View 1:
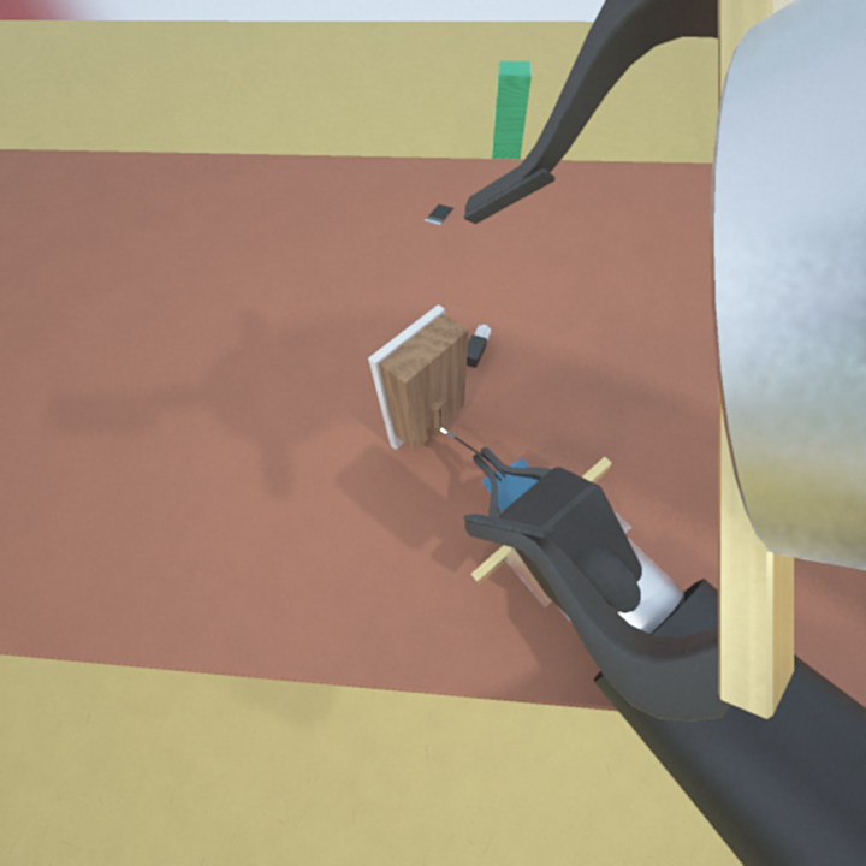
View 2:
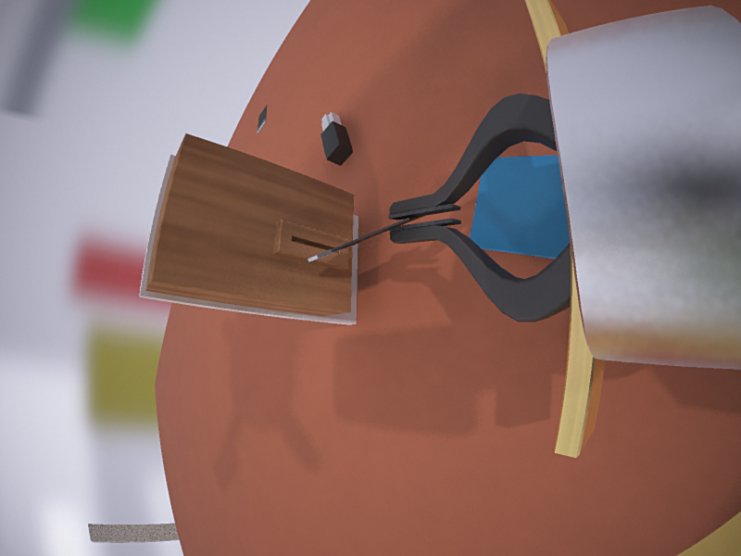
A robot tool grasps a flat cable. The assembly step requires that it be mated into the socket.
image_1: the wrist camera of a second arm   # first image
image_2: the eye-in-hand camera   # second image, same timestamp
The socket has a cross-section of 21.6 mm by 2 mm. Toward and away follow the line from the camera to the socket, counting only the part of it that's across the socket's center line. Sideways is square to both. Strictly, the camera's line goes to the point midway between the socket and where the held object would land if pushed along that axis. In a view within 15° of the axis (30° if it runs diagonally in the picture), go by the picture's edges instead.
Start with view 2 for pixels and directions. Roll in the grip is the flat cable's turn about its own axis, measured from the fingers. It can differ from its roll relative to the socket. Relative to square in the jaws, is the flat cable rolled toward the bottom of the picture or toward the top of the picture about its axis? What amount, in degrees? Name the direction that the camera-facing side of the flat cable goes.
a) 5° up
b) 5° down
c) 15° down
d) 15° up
c
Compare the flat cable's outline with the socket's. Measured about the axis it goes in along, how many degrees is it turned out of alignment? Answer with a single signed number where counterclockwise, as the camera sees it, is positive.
+28 degrees
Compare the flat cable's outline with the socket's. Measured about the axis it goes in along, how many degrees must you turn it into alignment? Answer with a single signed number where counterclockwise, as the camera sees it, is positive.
-28 degrees
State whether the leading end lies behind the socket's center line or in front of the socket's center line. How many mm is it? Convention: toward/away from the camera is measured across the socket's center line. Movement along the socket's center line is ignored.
3.6 mm in front
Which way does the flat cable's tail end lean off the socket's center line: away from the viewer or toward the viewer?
Away
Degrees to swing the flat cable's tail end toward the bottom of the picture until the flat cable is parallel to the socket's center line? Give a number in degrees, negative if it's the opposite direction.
1
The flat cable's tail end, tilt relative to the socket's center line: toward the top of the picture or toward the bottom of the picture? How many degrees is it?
1° up
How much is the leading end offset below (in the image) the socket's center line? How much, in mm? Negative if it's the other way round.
4.5
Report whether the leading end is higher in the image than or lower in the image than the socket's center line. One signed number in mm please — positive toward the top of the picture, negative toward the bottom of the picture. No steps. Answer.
-4.5
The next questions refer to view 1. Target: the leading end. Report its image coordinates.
(442, 429)
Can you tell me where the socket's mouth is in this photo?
(440, 418)
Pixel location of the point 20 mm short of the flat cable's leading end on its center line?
(467, 445)
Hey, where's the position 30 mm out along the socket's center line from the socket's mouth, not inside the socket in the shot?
(474, 443)
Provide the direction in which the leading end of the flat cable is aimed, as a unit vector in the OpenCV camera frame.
[-0.82, -0.56, 0.06]
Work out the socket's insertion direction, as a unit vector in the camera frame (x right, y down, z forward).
[-0.74, -0.57, 0.36]
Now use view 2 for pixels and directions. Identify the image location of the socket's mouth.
(316, 244)
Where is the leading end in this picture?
(324, 254)
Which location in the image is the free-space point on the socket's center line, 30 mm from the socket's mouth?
(370, 221)
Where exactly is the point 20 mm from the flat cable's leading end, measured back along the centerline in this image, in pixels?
(371, 235)
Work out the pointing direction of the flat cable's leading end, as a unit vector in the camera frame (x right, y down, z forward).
[-0.83, 0.28, 0.48]
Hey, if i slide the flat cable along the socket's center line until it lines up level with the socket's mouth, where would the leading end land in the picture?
(314, 258)
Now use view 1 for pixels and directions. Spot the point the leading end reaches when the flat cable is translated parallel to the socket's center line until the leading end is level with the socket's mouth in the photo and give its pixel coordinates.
(435, 423)
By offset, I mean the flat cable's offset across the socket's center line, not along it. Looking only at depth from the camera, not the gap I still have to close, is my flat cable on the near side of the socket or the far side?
It's on the near side.
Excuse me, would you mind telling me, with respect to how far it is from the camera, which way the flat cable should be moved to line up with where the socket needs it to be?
Farther from the camera
